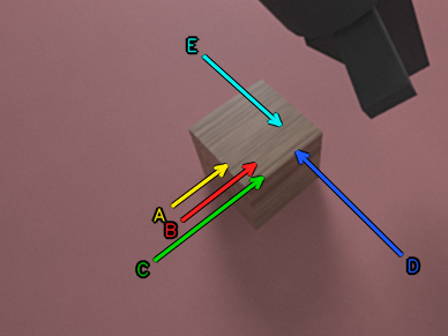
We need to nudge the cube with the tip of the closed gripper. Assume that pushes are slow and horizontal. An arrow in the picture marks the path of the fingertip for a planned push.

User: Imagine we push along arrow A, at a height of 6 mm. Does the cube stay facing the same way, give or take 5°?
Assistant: No
